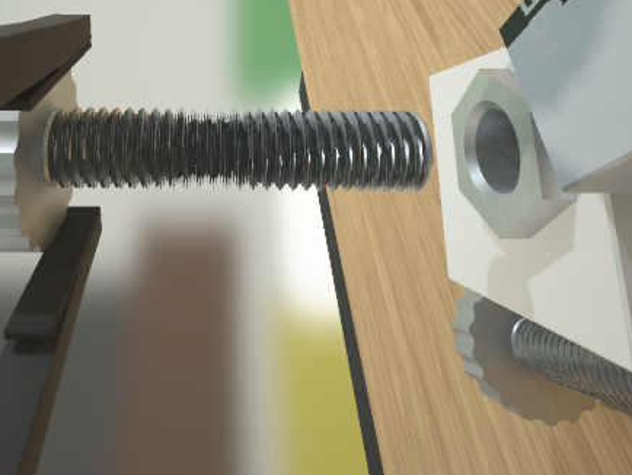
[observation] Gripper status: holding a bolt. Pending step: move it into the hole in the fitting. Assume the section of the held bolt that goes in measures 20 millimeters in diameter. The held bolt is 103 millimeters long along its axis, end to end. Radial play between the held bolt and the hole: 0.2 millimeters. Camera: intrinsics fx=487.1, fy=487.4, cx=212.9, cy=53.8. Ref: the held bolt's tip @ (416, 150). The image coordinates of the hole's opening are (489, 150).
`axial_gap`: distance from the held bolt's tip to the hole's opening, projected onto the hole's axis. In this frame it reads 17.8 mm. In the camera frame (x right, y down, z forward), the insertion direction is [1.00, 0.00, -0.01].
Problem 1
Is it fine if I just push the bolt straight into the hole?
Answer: Yes. It's lined up and straight, so slide it straight in.
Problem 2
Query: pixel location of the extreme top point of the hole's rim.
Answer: (484, 108)
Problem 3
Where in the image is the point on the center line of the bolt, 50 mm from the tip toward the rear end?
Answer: (211, 148)
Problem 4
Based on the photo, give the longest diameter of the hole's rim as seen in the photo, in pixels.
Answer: 86 px
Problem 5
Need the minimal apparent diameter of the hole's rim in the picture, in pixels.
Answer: 45 px
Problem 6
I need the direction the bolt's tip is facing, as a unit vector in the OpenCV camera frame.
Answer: [1.00, 0.01, 0.01]
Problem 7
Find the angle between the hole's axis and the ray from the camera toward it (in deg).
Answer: 61.4°
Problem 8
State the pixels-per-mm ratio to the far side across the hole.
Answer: 2.2
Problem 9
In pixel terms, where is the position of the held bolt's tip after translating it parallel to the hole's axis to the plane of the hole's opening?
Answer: (489, 150)
